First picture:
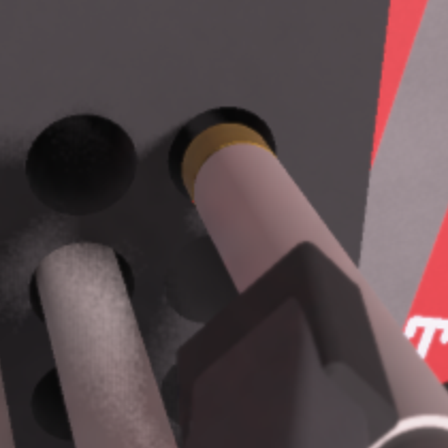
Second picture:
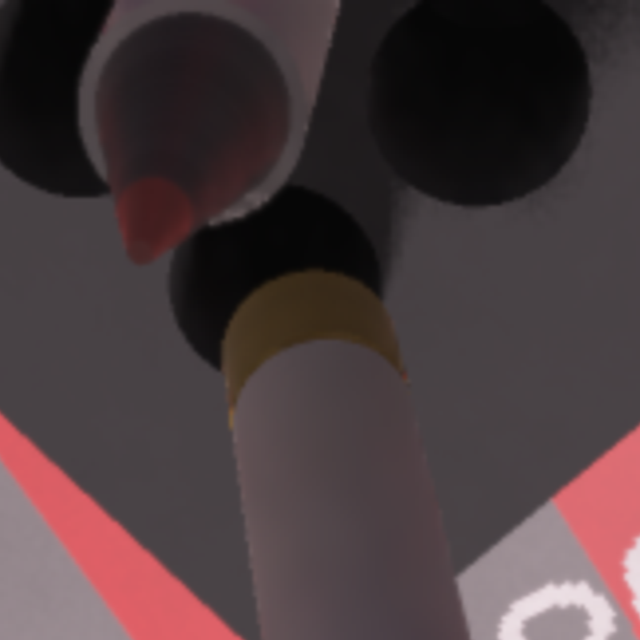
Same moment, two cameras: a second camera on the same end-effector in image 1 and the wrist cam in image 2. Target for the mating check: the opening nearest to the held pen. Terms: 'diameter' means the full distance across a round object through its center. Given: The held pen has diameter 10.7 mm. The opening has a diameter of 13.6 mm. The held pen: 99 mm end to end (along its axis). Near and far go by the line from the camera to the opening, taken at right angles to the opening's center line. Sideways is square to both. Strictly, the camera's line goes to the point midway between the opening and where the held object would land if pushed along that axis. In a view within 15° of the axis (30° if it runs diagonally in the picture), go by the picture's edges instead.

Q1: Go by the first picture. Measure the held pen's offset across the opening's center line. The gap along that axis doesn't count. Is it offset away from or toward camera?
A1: Toward
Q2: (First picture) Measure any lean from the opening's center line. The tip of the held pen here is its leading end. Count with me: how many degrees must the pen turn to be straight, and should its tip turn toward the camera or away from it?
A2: 11 degrees, toward the camera.
